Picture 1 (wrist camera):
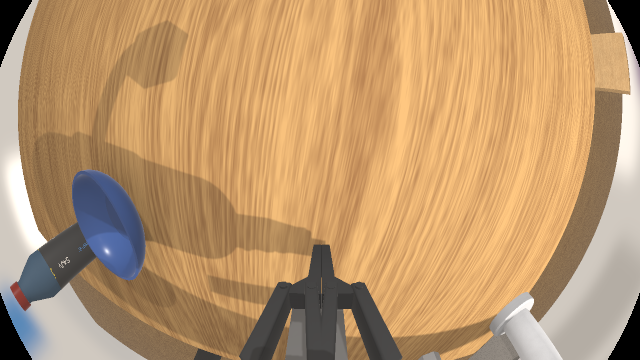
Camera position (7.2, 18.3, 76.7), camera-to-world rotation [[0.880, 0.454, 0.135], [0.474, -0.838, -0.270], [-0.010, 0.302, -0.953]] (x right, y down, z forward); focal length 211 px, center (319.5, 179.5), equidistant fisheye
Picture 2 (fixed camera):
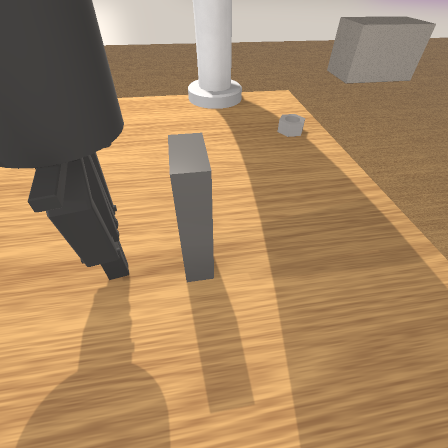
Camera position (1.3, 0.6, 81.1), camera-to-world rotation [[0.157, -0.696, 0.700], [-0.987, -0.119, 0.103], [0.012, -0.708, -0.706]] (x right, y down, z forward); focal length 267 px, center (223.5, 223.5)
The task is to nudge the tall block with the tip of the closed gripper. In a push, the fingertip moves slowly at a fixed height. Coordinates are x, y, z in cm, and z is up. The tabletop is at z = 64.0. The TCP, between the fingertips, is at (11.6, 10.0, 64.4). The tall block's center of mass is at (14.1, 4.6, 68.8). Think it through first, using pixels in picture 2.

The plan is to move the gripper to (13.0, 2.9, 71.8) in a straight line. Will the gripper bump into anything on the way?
Path of the gripper's tip: (118, 271) to (214, 192)
Height above the table: 0.4 cm to 7.8 cm
After 5.4 cm, a finger hits the tall block at (173, 193).
Answer: Yes.
